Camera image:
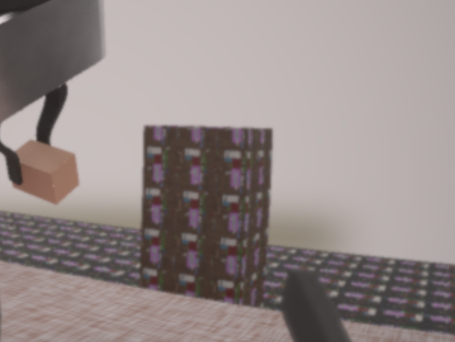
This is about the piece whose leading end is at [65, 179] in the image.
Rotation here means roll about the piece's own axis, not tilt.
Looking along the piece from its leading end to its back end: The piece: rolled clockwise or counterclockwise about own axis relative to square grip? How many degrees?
Counterclockwise, 1°
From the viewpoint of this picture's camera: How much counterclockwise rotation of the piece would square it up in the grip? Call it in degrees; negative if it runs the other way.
-1
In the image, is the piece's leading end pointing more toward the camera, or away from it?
Toward
